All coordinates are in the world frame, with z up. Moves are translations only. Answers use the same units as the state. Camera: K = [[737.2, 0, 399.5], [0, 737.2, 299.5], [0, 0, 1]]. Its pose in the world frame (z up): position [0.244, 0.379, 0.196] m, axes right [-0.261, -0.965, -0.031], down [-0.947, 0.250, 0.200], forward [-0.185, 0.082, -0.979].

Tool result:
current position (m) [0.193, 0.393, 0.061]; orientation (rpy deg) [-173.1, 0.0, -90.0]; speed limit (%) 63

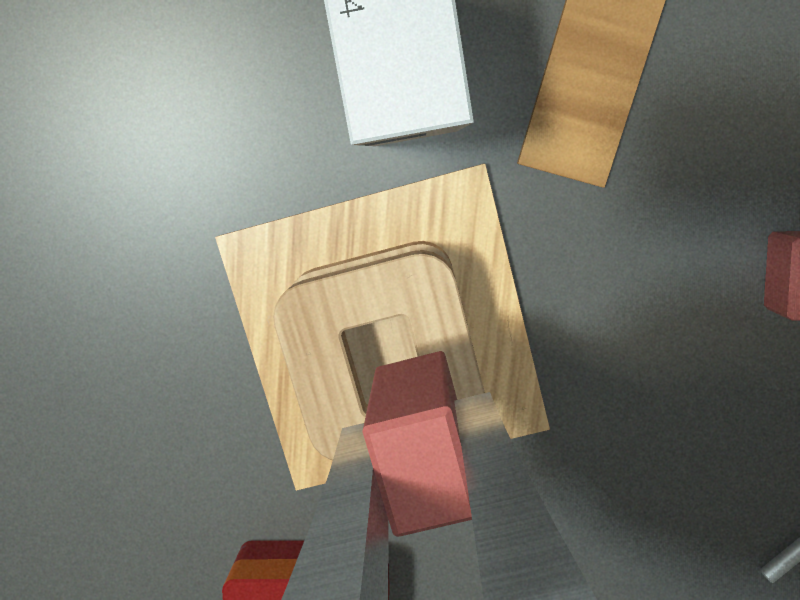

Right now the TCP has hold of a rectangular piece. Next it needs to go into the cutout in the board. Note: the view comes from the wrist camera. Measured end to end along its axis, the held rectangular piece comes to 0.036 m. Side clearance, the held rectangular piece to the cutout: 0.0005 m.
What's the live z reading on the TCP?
0.061 m

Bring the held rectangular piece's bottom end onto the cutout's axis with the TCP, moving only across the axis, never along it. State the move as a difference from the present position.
[0.005, 0.008, 0.000]

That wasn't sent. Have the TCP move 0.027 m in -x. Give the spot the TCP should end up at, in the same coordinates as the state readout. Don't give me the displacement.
[0.166, 0.393, 0.061]
